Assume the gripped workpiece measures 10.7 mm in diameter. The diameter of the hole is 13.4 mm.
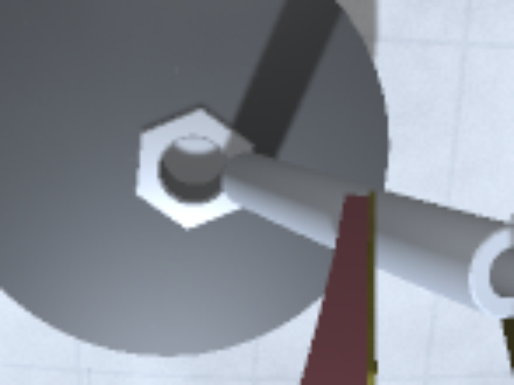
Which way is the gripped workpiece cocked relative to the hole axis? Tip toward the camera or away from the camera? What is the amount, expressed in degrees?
Away, 10.6 deg
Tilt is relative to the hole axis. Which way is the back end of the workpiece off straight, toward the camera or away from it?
Toward the camera, by 10.6°.
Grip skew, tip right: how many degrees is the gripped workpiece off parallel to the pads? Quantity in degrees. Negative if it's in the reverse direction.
-25.9
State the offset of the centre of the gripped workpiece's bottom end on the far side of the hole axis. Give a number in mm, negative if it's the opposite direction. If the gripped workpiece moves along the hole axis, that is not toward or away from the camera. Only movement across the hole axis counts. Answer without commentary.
1
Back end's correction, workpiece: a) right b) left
b
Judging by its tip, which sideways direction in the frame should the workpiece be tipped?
Right
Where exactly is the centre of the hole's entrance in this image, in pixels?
(193, 170)
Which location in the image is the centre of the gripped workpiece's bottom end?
(247, 179)
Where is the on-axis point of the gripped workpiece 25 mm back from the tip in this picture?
(296, 197)
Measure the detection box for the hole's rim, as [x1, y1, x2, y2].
[160, 138, 227, 202]
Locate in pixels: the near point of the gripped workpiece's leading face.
(244, 152)
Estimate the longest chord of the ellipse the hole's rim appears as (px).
67 px
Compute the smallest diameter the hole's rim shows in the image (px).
63 px
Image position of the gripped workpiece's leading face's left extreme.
(221, 181)
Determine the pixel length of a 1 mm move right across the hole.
5.0
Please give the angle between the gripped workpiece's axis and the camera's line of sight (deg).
21.0 deg
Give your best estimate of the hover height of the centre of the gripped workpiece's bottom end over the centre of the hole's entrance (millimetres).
3 mm
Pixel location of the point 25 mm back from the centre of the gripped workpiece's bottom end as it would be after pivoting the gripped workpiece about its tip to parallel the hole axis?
(253, 227)
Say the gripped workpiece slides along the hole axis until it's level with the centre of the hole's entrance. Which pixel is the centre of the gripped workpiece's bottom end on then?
(246, 173)
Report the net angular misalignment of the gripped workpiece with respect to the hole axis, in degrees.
20.4 deg
